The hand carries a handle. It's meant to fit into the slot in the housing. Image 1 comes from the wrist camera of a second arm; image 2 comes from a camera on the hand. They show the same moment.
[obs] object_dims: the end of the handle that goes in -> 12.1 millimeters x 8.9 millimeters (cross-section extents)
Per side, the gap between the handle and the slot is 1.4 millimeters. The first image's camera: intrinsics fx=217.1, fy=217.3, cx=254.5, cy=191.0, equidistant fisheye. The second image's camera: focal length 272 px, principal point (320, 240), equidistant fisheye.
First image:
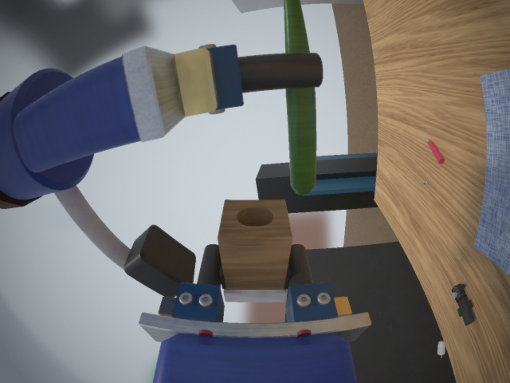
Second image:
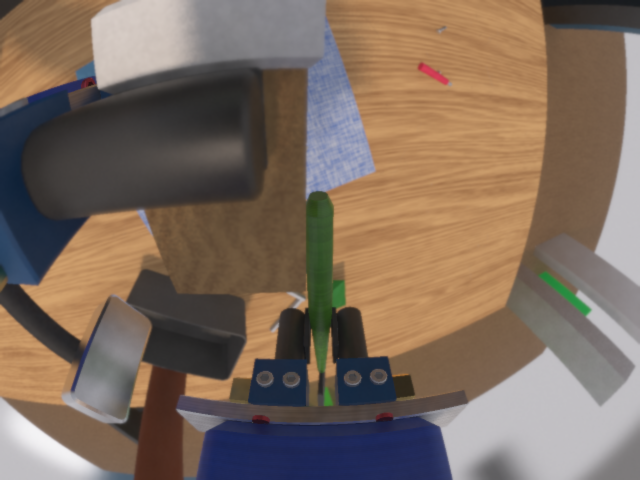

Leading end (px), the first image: (303, 191)
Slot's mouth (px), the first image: (255, 216)
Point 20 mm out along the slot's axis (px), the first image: (255, 172)
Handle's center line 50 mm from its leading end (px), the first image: (299, 81)
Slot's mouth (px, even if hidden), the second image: (246, 246)
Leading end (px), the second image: (318, 195)
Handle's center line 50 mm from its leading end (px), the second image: (320, 315)
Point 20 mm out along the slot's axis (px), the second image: (257, 304)
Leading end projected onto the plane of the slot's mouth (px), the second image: (318, 193)
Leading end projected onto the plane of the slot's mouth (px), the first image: (303, 192)
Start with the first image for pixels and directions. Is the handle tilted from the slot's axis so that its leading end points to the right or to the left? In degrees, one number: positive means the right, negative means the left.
6
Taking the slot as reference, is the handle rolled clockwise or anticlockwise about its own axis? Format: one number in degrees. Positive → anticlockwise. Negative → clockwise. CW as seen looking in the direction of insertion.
9
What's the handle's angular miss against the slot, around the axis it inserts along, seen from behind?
9 degrees counterclockwise
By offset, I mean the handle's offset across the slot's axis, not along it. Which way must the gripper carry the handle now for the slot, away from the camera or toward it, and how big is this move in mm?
Toward the camera, 20.9 mm.
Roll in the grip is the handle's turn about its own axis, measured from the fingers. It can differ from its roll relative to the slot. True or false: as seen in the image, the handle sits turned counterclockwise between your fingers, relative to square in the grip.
True
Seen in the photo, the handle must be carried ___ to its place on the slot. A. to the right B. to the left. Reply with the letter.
B
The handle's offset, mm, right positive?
20.0 mm
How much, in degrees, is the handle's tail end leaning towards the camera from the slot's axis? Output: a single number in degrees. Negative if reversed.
-1
